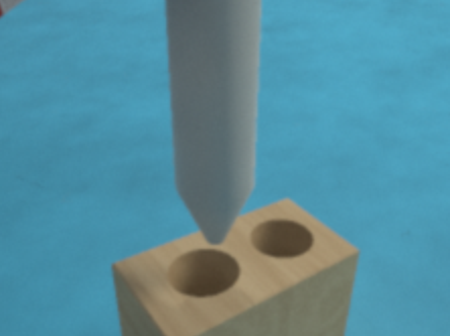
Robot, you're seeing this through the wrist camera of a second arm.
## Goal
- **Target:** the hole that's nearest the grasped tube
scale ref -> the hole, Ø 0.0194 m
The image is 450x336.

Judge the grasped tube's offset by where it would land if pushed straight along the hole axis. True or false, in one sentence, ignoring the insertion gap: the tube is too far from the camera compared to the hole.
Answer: False, it is not too far from the camera.

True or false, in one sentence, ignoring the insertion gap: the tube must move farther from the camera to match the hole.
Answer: True, it must move farther from the camera.

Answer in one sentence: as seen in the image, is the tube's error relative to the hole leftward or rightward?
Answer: Its error is rightward.
